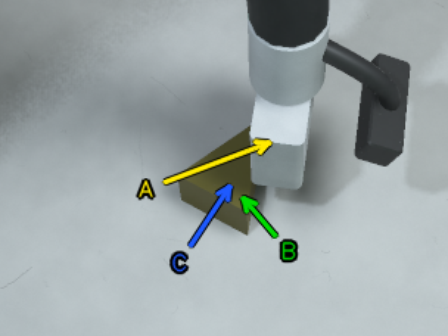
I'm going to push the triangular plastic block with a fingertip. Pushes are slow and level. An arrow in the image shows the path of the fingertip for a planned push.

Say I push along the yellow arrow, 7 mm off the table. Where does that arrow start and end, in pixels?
From (165, 182) to (268, 143)

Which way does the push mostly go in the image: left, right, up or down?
right

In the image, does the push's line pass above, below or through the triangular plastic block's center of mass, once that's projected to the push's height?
Above it

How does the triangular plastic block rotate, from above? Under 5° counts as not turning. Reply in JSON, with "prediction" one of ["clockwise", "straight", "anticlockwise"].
{"prediction": "clockwise"}
